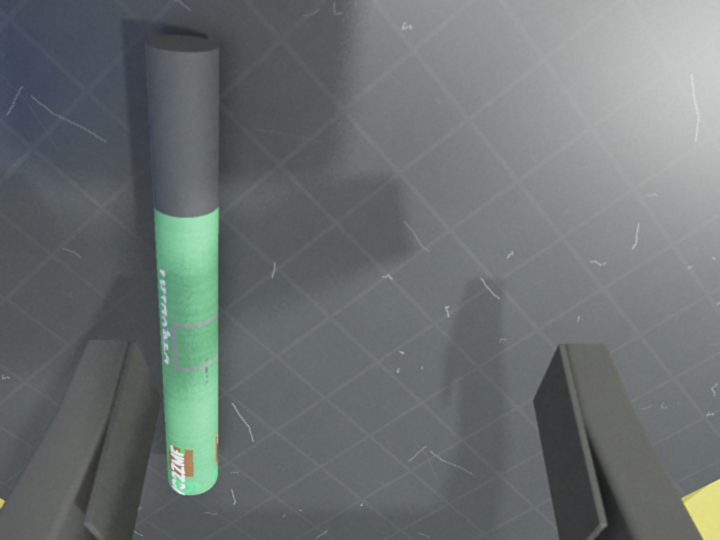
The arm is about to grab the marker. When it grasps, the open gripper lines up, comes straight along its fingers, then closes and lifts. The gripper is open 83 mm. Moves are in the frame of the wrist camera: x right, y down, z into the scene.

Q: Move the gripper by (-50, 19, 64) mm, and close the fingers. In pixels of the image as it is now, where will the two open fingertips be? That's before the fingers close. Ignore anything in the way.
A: (51, 400) and (323, 401)

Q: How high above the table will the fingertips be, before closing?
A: 8 mm

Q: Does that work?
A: Yes
